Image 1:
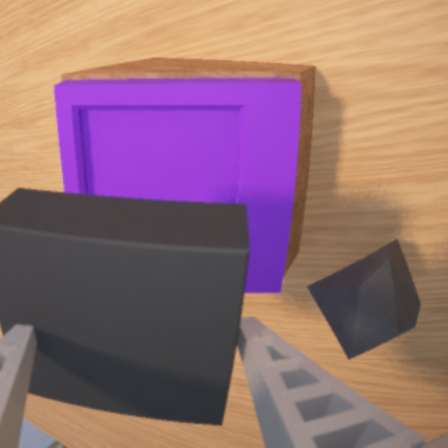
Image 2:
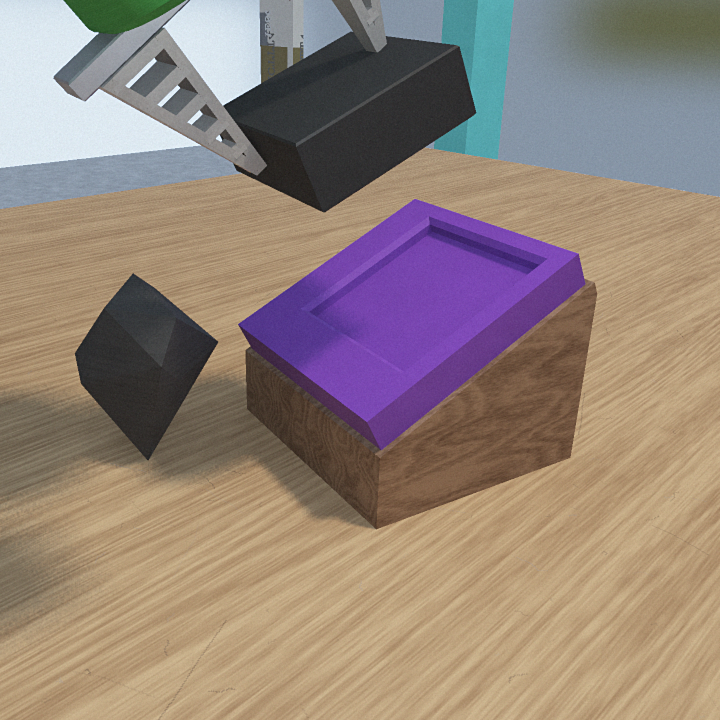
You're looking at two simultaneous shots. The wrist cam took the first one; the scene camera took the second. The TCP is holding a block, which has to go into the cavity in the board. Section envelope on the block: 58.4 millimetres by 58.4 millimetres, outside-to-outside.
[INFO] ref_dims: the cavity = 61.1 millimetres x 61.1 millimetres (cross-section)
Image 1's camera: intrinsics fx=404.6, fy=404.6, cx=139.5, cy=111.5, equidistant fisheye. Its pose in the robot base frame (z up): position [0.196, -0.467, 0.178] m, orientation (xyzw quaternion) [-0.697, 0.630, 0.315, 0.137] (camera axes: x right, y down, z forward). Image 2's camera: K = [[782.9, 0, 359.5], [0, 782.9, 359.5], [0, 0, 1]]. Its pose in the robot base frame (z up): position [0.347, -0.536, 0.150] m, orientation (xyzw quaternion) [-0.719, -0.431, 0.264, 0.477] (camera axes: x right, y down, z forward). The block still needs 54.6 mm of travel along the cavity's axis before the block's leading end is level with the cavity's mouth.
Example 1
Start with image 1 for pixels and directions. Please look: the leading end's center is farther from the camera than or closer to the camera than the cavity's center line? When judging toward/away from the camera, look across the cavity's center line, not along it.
farther
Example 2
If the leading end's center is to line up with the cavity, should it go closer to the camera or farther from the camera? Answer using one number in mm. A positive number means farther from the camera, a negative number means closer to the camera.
-7.2
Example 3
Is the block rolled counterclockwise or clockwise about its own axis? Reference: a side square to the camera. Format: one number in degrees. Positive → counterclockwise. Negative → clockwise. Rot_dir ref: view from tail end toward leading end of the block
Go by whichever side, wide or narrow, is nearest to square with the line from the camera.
18.4
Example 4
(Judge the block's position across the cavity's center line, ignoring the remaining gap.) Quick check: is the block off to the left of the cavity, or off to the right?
It's off to the right.
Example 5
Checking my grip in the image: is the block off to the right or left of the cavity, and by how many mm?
Right, 2.6 mm
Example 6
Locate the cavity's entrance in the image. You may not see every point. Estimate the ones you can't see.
[158, 187]
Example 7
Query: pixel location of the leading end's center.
[129, 291]
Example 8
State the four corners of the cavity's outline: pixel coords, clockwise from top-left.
[76, 109], [240, 110], [234, 256], [89, 248]
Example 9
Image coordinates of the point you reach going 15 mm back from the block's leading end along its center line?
[115, 326]
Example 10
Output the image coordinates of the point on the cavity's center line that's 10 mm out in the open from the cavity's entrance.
[154, 198]
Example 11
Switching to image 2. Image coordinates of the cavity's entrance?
[416, 285]
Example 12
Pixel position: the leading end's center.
[350, 145]
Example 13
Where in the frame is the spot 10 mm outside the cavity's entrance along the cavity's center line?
[408, 262]
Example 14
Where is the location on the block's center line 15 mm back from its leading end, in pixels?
[334, 101]
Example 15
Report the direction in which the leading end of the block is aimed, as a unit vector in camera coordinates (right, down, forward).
[0.32, 0.73, 0.60]
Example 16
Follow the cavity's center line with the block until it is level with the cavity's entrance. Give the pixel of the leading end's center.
[403, 279]
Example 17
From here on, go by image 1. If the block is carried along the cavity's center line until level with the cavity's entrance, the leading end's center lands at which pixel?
[159, 205]
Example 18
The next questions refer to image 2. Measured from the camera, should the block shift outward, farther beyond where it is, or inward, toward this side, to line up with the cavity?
Inward
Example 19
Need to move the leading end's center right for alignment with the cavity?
yes
